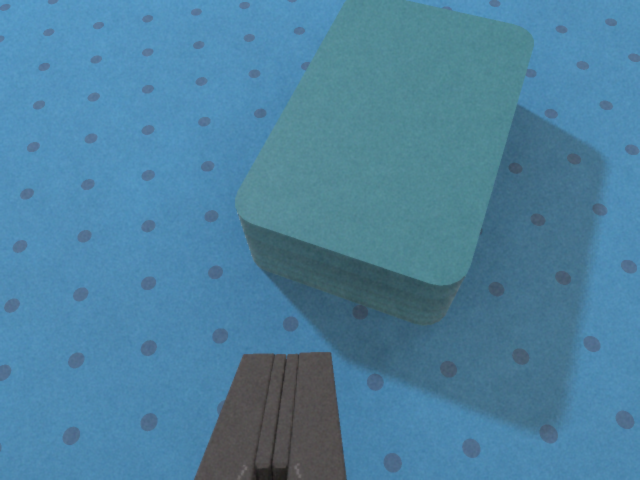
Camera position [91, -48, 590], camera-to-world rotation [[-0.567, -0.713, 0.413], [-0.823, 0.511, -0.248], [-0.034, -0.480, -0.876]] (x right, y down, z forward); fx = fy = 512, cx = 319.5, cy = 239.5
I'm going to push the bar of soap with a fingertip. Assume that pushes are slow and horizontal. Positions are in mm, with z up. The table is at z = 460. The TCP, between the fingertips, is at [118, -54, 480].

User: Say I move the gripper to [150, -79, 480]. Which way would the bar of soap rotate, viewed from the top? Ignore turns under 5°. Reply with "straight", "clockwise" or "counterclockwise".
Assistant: clockwise

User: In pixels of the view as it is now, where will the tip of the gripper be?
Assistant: [301, 220]

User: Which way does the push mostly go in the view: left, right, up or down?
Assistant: up

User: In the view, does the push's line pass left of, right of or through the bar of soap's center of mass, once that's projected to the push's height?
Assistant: Left of it
